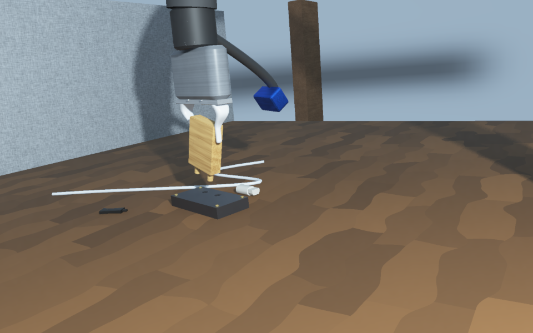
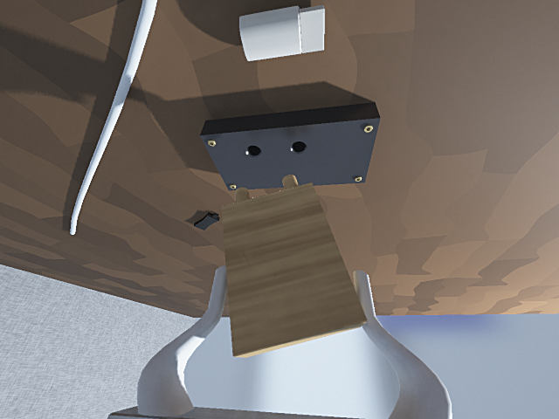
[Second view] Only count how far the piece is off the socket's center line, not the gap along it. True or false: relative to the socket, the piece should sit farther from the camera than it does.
False
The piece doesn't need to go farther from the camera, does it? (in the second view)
No, it doesn't.
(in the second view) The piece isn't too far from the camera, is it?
Yes, it is.
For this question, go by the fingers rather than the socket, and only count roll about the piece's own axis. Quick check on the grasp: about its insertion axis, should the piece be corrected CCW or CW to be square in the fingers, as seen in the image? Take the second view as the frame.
CW
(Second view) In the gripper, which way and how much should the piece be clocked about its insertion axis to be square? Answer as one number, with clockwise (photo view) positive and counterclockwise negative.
6.6°
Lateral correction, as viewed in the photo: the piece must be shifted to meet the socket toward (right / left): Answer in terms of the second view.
Right
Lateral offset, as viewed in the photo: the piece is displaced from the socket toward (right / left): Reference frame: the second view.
Left
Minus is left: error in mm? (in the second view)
-4 mm
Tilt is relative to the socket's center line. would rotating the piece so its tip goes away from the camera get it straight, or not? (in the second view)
no
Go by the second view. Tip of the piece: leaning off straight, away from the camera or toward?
Away
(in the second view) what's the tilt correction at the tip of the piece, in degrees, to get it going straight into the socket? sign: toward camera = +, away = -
+3.2°
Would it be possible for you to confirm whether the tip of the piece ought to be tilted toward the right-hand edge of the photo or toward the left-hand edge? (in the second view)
It ought to be tilted toward the right-hand edge.
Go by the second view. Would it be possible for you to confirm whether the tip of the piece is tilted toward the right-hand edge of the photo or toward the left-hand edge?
It is tilted toward the left-hand edge.
